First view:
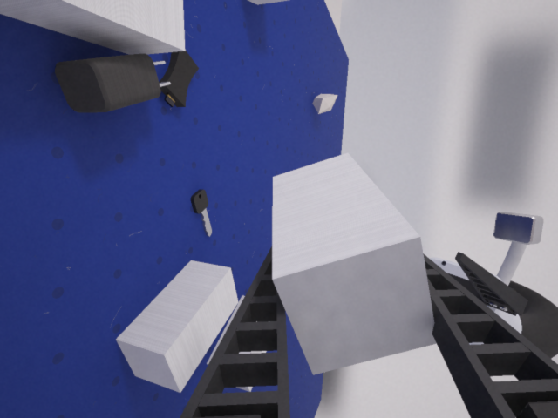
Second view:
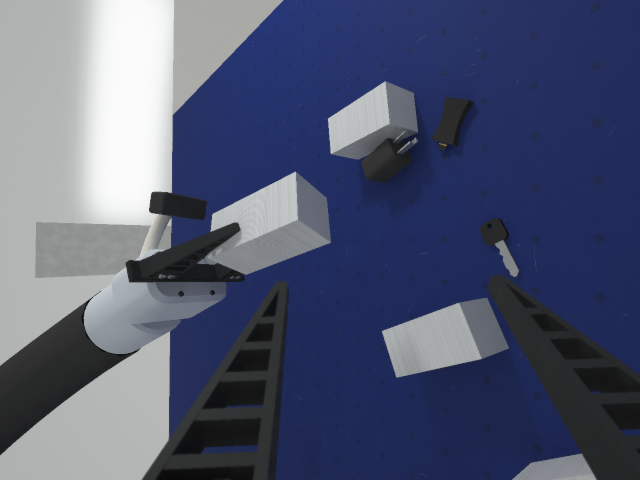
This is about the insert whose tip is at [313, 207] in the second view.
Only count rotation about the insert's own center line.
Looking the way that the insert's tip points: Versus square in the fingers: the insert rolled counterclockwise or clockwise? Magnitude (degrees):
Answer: counterclockwise, 17 degrees

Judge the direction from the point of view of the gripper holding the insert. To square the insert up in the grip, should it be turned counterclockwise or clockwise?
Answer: clockwise

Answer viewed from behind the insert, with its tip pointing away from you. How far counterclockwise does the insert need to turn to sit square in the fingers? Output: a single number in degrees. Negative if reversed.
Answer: -17

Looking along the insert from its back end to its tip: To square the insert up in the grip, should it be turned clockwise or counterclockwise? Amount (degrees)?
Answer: clockwise, 17 degrees
